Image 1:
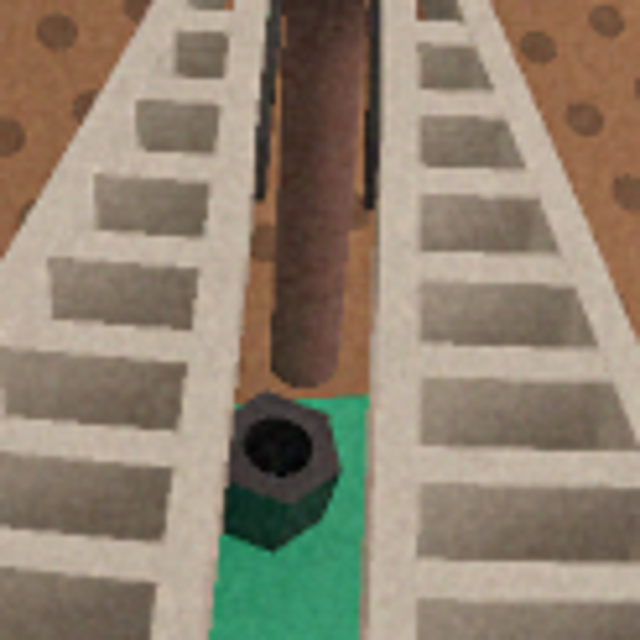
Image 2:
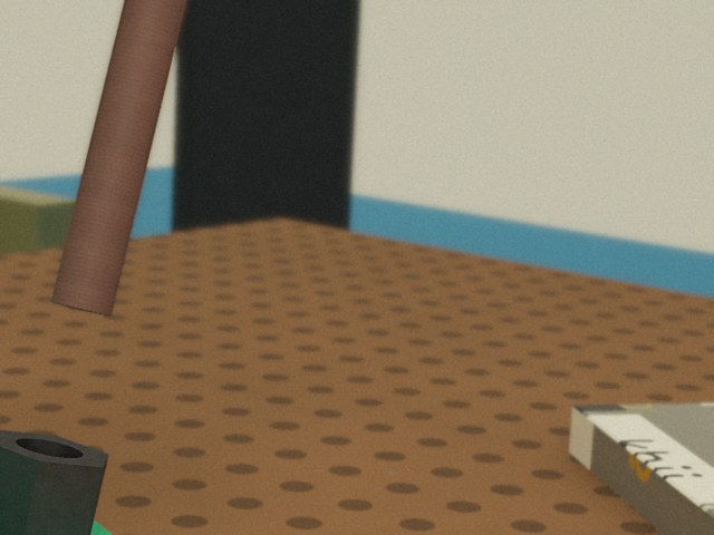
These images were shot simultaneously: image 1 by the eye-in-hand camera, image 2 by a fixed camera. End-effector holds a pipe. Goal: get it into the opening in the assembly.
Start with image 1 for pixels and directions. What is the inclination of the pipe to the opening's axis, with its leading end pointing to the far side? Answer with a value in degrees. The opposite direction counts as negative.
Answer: -1
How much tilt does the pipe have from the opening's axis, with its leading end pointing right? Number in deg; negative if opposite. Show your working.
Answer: Leading end at [304, 362]
50 mm back along its center line: [323, 52]
If it were straight, that would be at [393, 72]
The difference has a component of 73.0 px left
At about 9.93 px/mm, that's 73.0 / 9.93 = 7.4 mm
Its back end leans asin(7.4 / 50) = 9° that way, so its leading end points right
Final answer: 9
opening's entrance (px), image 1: [277, 446]
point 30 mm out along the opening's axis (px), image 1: [322, 309]
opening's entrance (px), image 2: [49, 448]
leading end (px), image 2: [81, 309]
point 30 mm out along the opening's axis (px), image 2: [99, 231]
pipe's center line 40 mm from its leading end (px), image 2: [150, 22]
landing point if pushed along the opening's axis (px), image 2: [49, 447]
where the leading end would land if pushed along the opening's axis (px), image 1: [276, 446]
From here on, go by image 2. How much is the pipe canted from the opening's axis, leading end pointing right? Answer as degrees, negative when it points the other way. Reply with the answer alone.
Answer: -1
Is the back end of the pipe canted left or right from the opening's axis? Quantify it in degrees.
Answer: right, 1°
